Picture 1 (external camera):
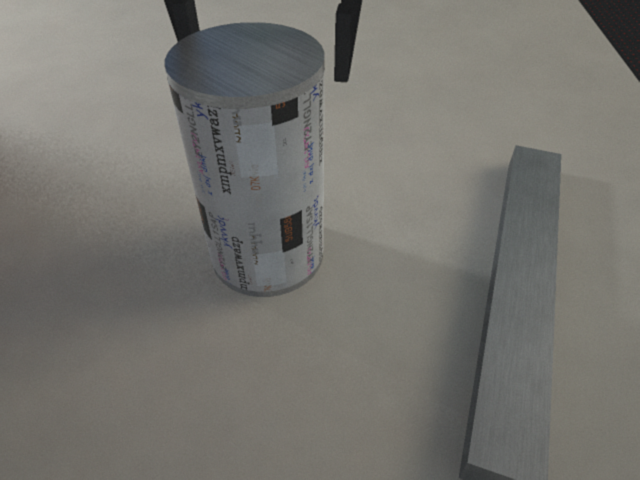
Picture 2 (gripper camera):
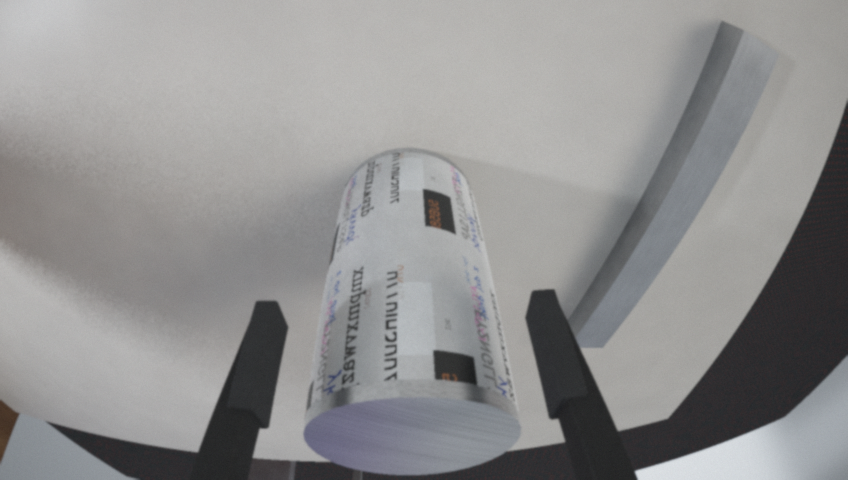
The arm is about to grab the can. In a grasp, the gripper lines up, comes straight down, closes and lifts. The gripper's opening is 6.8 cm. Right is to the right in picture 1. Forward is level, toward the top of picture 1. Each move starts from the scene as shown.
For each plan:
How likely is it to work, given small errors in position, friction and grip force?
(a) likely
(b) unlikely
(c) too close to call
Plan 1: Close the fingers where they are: b
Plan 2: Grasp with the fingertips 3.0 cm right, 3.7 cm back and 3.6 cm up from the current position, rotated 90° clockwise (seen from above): b
